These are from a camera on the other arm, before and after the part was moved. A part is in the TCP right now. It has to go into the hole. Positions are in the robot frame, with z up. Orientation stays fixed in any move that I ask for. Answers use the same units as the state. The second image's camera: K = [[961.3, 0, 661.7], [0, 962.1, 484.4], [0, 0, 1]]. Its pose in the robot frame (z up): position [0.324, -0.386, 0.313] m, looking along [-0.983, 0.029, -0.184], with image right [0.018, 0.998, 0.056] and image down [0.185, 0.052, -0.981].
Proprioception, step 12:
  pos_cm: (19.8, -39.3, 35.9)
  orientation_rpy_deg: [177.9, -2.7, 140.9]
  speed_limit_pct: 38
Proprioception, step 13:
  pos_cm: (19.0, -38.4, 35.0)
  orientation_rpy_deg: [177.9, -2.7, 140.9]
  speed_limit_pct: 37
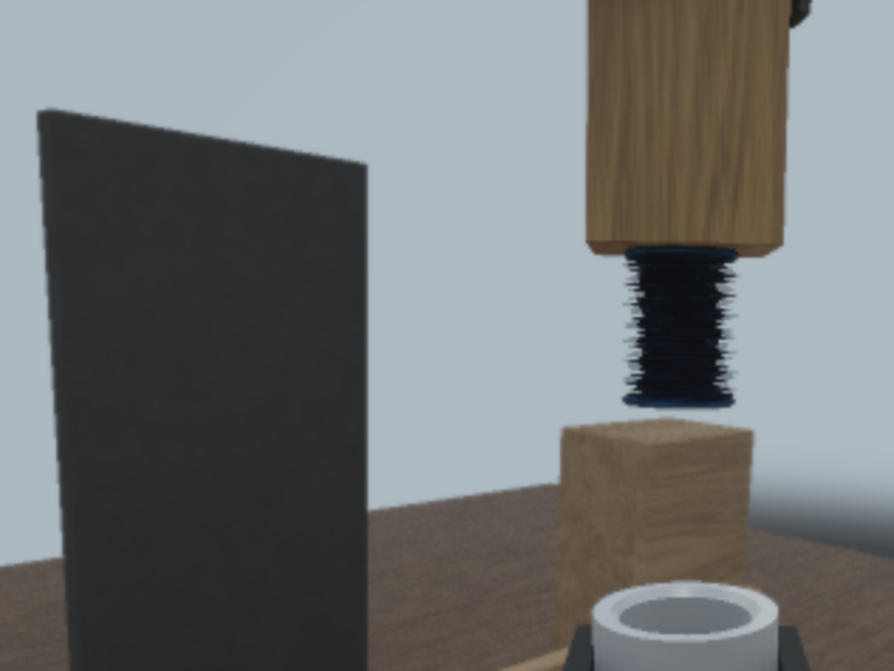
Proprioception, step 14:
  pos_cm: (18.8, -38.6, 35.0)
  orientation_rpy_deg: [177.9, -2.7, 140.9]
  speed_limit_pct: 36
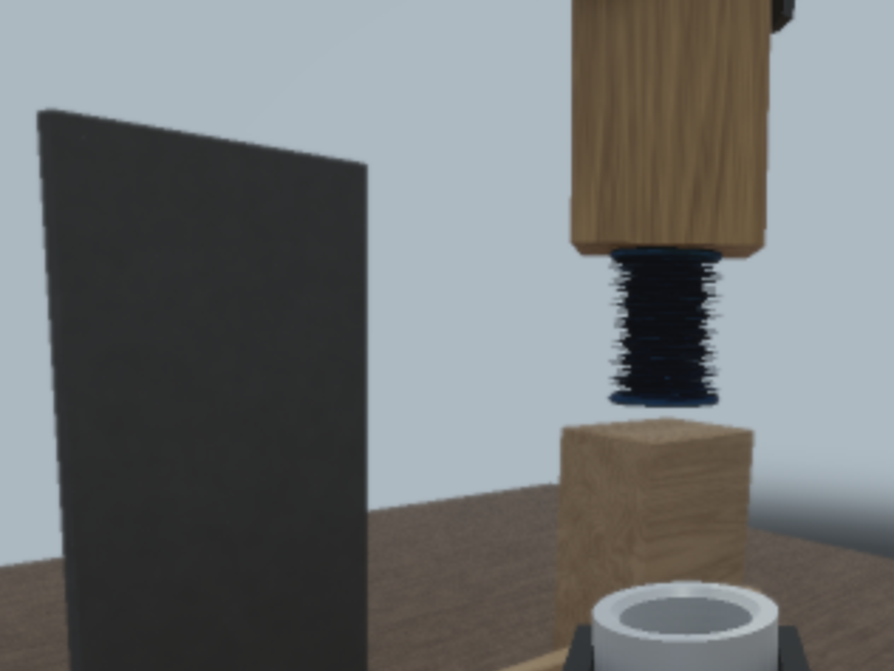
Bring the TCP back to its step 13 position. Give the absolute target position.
(19.0, -38.4, 35.0)
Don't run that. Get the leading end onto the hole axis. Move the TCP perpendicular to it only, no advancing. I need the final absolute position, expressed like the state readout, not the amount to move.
(20.5, -38.4, 35.0)
